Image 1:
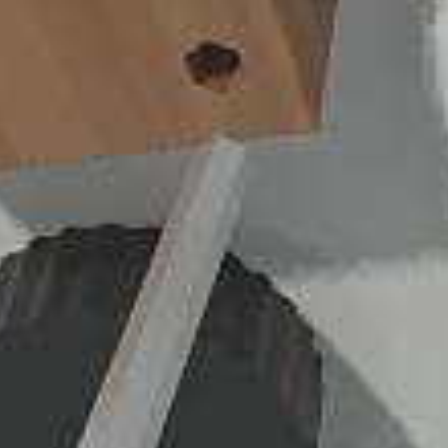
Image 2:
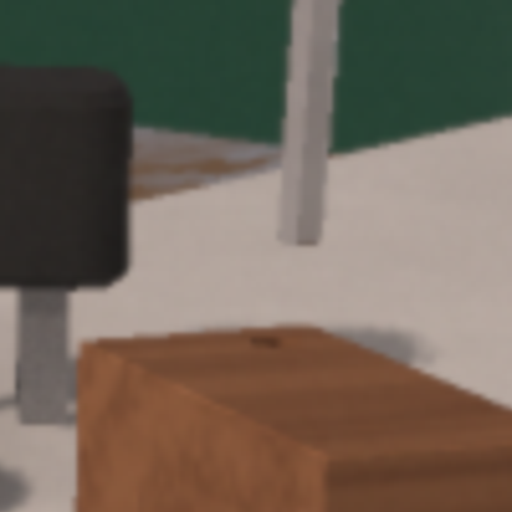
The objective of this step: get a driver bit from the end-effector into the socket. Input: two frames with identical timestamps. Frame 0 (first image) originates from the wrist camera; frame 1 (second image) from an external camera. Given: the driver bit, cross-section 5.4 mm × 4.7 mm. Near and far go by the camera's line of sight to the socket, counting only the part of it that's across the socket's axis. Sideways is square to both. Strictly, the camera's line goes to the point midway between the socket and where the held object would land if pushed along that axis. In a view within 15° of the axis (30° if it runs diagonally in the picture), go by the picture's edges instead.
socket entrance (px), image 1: (216, 69)
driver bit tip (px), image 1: (225, 157)
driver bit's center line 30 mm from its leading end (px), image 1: (149, 360)
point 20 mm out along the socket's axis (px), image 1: (189, 184)
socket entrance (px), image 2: (276, 341)
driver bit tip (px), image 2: (299, 240)
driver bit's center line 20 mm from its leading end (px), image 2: (312, 65)
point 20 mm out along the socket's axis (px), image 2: (280, 163)
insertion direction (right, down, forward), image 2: [-0.01, 0.99, 0.14]
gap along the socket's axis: 11 mm
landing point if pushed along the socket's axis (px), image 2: (297, 337)
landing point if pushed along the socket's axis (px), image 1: (238, 96)
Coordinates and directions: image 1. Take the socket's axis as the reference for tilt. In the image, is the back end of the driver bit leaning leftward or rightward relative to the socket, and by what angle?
Leftward, 5°
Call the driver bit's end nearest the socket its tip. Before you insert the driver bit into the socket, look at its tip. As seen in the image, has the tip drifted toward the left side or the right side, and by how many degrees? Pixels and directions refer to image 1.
The right side, 5 degrees
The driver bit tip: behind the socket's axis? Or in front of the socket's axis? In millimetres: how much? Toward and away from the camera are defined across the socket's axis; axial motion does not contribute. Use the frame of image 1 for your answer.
behind, 2 mm
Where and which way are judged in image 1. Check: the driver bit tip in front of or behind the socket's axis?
behind
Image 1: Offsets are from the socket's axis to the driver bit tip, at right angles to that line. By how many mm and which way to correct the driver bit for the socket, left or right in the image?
3 mm left
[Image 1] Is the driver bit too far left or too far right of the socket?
right
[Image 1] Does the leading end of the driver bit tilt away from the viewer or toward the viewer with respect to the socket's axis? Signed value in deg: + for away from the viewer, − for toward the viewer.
-3
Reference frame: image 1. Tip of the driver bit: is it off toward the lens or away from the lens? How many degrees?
Toward the lens, 3°
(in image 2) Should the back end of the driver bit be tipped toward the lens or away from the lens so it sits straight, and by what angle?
Away from the lens, 5°
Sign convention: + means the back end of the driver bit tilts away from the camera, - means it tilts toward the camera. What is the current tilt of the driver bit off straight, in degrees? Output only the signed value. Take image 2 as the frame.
-5
